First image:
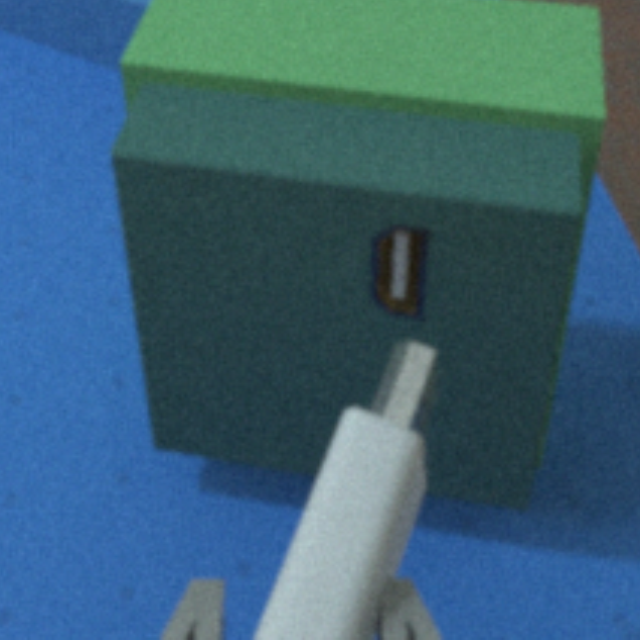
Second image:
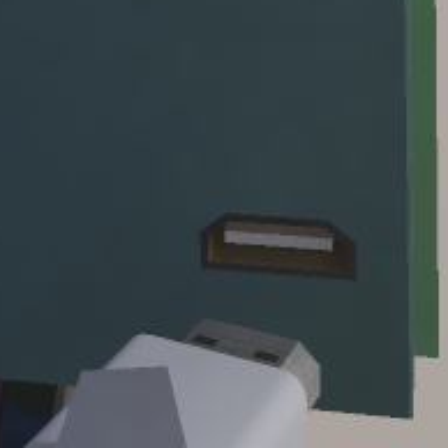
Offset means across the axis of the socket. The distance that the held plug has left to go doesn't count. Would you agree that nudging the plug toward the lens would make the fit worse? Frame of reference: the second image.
No

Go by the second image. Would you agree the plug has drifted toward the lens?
No

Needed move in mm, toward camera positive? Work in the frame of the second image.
3.6 mm

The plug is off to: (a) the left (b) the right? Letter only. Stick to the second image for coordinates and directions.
a

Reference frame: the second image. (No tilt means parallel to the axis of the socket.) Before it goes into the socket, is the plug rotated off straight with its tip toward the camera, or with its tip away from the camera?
It's rotated with its tip away from the camera.

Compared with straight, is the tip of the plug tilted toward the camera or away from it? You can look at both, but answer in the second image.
The tip is tilted 12° away from the camera.

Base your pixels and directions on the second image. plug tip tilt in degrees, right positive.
16

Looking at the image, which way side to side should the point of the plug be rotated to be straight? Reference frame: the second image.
Left

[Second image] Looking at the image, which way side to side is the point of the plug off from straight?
Right
